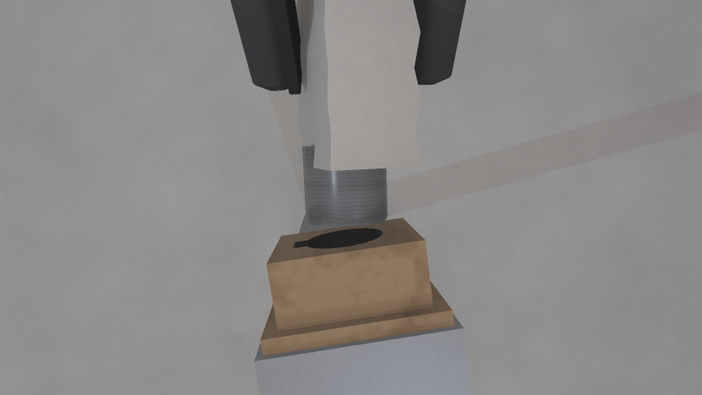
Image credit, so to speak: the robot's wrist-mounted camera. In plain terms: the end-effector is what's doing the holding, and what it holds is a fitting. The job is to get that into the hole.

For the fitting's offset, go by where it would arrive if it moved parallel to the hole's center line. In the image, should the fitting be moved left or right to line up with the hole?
Left
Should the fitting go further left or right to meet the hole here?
left
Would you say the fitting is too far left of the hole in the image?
No
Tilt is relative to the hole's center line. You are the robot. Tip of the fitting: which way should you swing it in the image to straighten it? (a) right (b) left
a
